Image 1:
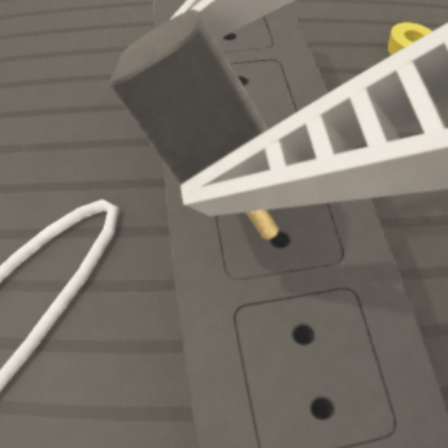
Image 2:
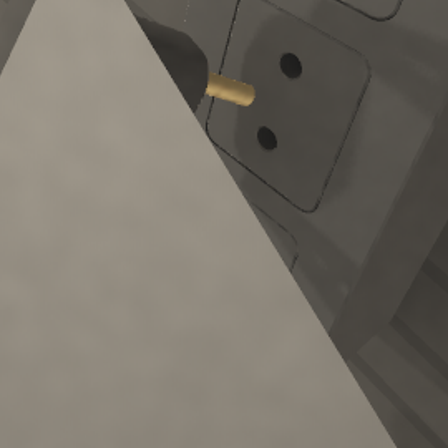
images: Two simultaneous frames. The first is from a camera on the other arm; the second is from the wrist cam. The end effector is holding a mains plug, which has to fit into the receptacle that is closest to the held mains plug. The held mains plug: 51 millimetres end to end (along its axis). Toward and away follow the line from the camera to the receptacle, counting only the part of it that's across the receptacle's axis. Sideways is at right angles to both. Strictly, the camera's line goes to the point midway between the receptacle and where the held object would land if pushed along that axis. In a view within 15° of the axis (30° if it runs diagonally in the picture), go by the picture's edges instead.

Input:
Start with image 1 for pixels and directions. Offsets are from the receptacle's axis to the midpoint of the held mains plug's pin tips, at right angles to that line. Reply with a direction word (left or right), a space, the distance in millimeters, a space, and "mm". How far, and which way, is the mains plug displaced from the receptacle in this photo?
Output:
left 2 mm
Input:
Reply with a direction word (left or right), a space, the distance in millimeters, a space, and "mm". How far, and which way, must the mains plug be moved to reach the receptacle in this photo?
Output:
right 2 mm
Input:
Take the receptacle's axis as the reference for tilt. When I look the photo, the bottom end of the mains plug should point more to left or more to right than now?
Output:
left
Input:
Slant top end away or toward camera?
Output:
toward
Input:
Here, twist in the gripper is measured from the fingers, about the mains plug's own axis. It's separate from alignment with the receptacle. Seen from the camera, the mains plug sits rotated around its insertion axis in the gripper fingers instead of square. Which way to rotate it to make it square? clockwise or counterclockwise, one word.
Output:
clockwise
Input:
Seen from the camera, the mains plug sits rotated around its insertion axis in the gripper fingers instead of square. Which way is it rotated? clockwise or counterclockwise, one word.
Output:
counterclockwise
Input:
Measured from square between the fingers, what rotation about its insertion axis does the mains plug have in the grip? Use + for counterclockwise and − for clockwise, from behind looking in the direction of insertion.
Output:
11°
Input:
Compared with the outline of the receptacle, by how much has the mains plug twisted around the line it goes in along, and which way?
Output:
Anticlockwise, 2°.
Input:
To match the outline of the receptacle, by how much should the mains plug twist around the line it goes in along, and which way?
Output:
Clockwise, 2°.
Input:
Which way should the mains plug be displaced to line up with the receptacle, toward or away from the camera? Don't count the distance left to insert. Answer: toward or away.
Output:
away
